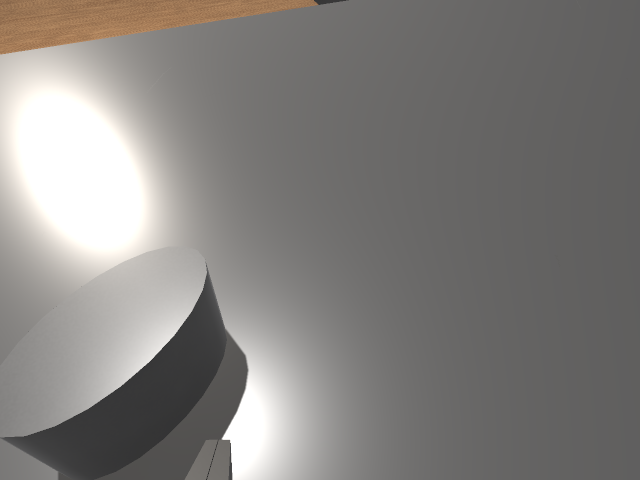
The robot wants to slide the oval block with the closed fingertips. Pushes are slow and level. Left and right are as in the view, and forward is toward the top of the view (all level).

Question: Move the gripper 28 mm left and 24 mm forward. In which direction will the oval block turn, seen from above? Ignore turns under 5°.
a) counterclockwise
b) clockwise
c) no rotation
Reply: c

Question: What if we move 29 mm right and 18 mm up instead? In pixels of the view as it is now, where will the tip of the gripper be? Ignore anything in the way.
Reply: [332, 432]

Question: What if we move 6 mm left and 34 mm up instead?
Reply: [164, 406]

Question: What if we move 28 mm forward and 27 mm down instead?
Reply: [244, 389]

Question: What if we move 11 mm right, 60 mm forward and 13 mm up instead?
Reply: [276, 248]
